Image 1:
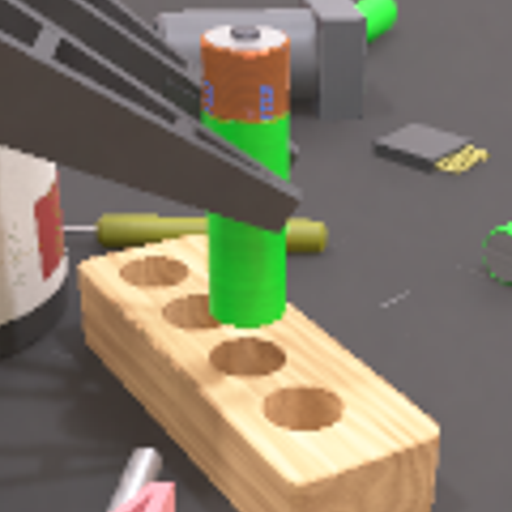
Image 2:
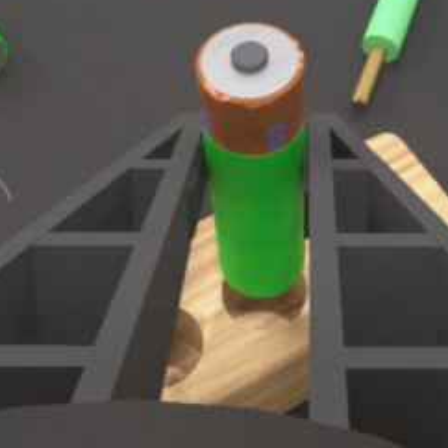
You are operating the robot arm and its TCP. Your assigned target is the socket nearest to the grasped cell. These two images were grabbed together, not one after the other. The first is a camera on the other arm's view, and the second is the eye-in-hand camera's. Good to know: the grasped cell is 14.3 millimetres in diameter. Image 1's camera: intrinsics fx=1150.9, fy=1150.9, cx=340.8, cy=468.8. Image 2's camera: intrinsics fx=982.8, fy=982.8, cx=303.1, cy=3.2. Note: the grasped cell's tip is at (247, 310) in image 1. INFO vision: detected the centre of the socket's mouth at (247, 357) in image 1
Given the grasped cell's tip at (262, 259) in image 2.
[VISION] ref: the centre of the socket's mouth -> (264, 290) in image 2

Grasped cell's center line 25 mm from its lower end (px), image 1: (246, 184)
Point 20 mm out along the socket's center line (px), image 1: (247, 262)
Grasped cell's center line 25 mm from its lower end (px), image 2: (256, 172)
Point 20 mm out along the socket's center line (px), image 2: (260, 227)
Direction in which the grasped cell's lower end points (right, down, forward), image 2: [0.00, 0.71, 0.71]
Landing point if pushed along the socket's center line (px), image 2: (264, 290)
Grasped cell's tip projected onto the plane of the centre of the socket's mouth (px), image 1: (247, 357)
